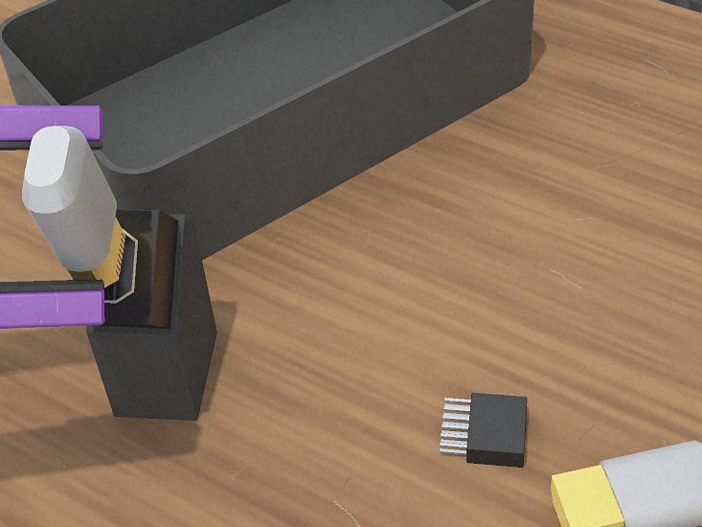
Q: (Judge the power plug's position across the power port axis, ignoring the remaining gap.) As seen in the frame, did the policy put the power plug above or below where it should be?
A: Above
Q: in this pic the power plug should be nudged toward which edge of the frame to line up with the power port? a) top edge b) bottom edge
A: b
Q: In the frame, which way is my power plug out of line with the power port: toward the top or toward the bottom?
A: top
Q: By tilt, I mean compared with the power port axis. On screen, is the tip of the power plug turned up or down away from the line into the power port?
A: down
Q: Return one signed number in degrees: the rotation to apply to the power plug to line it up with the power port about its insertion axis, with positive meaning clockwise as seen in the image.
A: 2
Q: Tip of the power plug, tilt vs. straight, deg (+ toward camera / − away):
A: 8°
